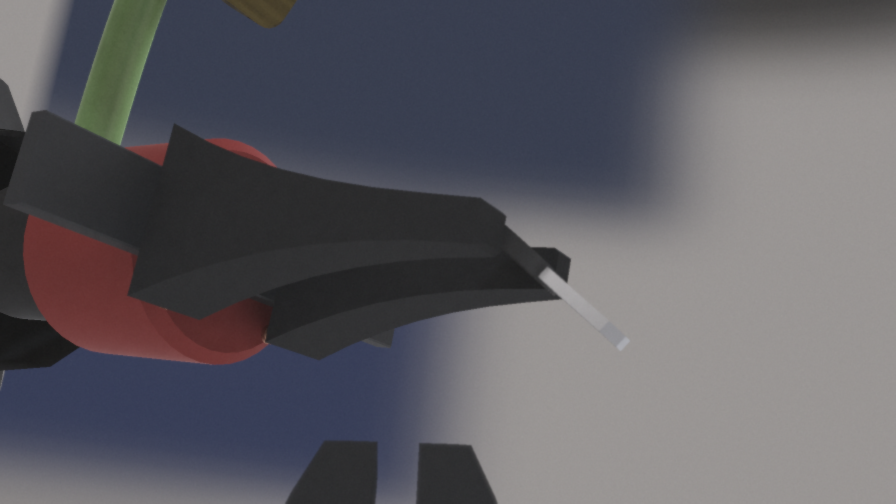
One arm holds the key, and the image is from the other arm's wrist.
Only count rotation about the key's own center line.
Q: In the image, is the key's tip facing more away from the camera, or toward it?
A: Toward
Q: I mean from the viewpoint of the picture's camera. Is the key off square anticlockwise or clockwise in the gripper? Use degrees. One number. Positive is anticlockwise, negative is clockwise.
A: -7
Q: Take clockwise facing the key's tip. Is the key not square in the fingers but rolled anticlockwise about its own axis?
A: No
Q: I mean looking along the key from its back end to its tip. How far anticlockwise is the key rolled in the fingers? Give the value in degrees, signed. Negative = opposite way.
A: 7
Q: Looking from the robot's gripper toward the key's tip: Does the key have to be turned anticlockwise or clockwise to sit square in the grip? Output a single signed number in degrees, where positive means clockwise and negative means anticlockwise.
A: 7
